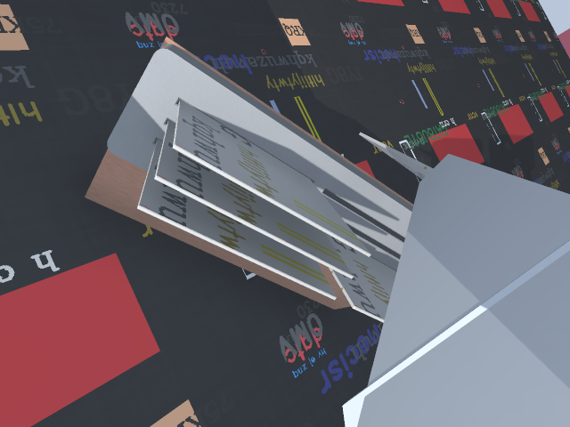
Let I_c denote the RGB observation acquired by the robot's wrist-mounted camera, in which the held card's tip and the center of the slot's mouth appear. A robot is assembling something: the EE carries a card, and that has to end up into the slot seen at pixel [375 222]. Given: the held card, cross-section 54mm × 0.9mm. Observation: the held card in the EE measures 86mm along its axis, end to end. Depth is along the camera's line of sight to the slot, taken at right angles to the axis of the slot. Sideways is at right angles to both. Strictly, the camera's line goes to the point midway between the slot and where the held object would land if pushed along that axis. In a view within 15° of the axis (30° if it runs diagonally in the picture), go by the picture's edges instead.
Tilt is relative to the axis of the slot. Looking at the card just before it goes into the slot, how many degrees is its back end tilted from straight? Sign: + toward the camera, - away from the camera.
+7°

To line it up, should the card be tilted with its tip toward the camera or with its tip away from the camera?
Tilt it 7° with its tip toward the camera.

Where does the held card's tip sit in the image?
(414, 172)

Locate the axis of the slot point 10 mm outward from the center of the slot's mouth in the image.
(386, 233)

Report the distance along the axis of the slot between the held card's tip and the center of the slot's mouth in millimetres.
5.9 mm

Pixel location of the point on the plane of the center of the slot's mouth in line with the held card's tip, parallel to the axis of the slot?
(406, 167)
